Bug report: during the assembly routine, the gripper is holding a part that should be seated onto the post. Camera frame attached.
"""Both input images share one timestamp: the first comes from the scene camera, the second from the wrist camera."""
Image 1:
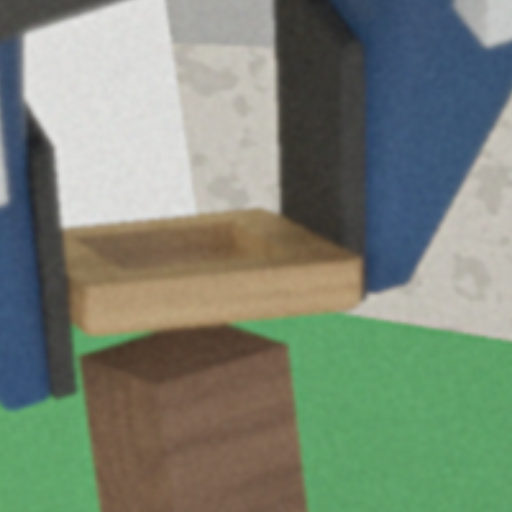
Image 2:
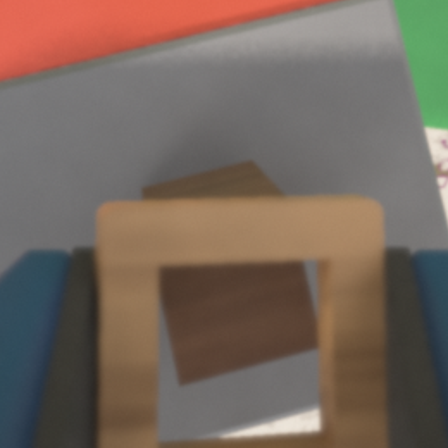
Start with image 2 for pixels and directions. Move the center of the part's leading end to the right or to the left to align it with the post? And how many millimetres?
0.5 mm right
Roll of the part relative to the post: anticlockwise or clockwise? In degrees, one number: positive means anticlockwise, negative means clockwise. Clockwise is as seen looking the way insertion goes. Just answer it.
-13
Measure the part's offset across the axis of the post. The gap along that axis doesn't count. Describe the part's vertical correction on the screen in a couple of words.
Move it up
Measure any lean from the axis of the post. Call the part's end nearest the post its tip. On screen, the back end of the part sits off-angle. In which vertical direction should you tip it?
Down
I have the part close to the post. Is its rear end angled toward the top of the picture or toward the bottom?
Top
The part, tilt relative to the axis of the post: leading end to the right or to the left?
left
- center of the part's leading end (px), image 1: (179, 293)
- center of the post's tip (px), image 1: (181, 349)
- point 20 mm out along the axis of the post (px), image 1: (152, 124)
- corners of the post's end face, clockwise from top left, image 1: (77, 355), (204, 315), (288, 343), (157, 385)
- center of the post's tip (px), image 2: (235, 291)
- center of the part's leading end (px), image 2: (235, 344)
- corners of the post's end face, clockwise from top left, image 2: (146, 236), (289, 199), (323, 347), (179, 386)
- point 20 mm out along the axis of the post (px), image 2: (260, 350)
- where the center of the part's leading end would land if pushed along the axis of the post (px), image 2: (229, 327)
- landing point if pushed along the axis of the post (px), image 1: (187, 359)
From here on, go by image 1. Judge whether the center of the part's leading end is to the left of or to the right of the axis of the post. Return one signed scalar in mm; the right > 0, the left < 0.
0.4
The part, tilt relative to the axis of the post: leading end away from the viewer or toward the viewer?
toward
